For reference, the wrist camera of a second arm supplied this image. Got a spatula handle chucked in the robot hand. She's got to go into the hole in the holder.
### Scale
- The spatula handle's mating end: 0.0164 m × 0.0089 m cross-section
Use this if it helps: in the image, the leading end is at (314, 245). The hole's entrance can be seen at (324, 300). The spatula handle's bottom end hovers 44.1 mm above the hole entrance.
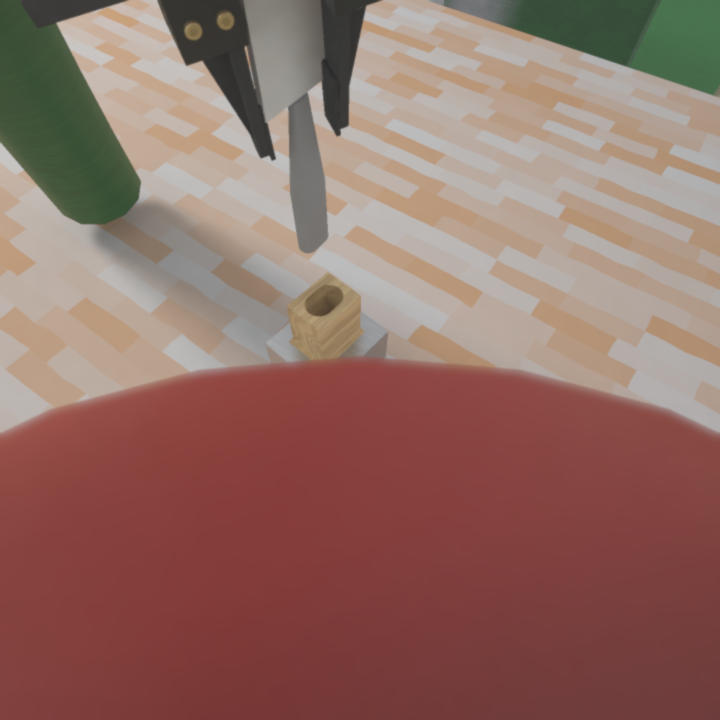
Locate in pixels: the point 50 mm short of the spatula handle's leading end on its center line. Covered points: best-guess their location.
(306, 170)
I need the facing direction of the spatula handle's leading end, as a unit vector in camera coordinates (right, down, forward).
[-0.03, 0.35, 0.94]
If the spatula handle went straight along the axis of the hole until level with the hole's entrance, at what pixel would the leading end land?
(319, 301)
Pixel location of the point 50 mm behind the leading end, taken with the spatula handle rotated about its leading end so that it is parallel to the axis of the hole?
(304, 153)
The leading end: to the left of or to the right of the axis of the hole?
Left
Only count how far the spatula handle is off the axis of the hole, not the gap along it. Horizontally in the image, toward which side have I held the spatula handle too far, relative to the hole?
The left.
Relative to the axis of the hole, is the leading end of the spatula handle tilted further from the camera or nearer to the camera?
Further
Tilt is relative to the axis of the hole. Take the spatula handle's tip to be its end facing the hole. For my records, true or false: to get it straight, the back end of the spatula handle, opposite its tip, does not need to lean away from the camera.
False
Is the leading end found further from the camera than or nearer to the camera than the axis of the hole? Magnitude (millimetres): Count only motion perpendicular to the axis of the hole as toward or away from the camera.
Nearer, 0.6 mm
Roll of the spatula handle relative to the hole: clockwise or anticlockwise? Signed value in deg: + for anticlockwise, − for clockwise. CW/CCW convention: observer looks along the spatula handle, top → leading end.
0.0
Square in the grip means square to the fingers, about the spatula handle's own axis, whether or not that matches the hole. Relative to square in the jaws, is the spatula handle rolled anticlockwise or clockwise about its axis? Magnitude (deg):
Anticlockwise, 23.1°
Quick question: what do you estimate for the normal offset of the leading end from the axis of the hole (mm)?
2.5 mm
